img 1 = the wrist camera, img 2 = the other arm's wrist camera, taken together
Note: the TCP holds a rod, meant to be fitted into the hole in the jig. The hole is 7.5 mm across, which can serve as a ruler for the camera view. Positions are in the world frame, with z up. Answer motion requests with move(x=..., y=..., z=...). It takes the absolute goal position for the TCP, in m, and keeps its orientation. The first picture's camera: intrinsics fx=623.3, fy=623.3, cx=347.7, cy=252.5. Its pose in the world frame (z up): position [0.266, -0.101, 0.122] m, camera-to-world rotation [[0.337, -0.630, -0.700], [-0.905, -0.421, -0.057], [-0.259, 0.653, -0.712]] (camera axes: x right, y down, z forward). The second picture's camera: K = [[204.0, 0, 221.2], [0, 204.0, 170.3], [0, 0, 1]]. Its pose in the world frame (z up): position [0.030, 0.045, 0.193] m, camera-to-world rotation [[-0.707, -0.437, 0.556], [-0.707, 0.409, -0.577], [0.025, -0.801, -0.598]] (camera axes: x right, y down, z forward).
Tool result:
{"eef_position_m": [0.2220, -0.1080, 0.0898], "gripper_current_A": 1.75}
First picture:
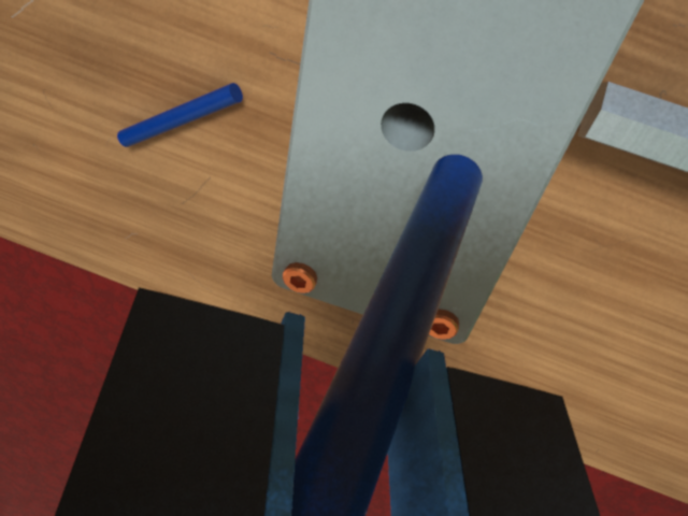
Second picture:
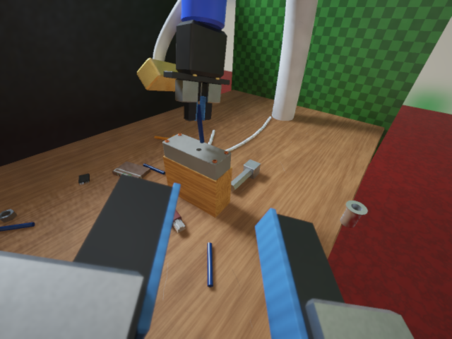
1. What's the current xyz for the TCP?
[0.2220, -0.1080, 0.0898]
